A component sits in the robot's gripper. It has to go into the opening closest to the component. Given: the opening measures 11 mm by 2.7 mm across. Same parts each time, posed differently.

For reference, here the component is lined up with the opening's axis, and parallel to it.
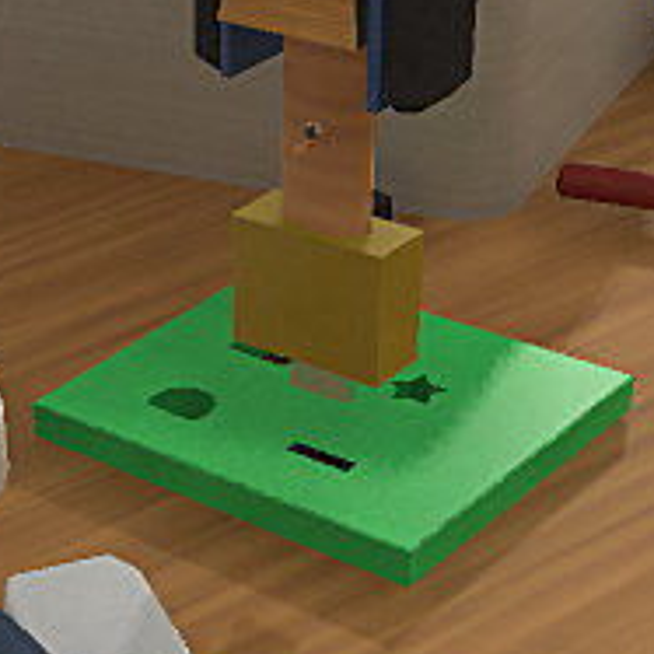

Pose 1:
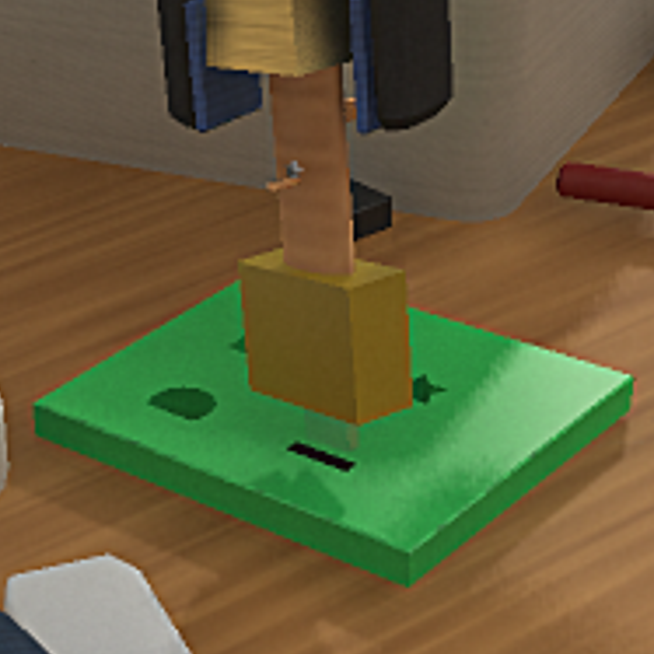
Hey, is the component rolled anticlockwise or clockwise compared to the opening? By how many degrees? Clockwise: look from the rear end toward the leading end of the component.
15° clockwise
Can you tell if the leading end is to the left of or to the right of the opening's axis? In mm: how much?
1.6 mm right
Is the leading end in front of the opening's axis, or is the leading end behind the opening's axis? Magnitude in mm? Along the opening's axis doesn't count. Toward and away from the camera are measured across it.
2.3 mm in front
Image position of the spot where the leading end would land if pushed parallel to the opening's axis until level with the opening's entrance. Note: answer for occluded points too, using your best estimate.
(332, 464)
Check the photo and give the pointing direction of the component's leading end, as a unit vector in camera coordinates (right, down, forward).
[0.14, 0.89, 0.43]

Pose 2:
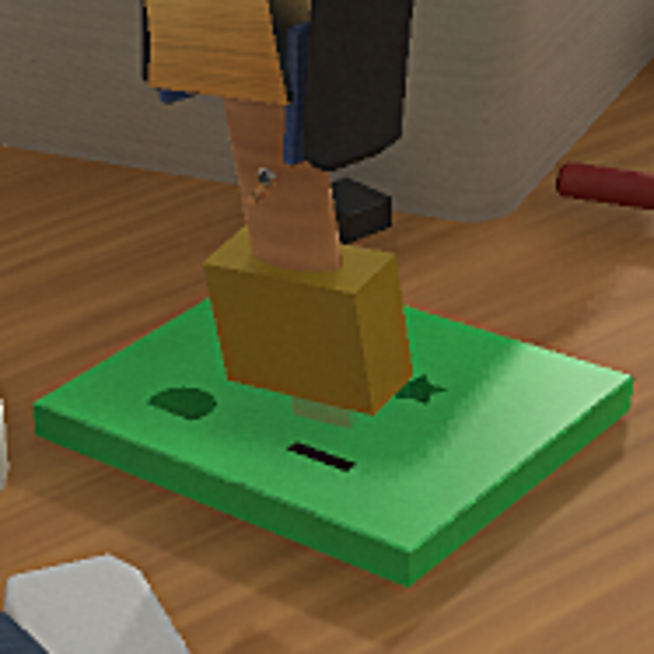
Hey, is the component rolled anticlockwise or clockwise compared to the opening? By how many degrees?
2° anticlockwise
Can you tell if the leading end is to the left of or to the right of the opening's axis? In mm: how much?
0.6 mm right
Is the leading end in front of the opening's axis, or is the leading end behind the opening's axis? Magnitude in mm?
5.0 mm in front
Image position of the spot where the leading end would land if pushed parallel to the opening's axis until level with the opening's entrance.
(324, 474)
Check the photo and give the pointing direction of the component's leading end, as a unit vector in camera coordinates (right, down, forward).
[0.25, 0.74, 0.63]

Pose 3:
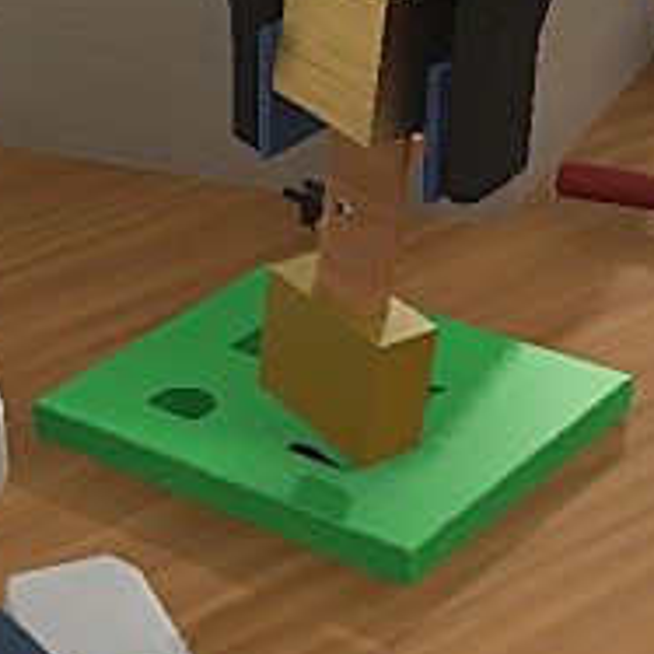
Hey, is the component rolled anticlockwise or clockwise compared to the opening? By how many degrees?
17° clockwise
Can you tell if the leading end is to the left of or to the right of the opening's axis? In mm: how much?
1.5 mm right
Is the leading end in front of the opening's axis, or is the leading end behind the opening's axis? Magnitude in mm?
3.6 mm in front
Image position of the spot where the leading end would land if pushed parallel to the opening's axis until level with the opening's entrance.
(331, 469)
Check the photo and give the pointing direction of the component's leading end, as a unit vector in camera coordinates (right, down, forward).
[0.01, 0.76, 0.65]
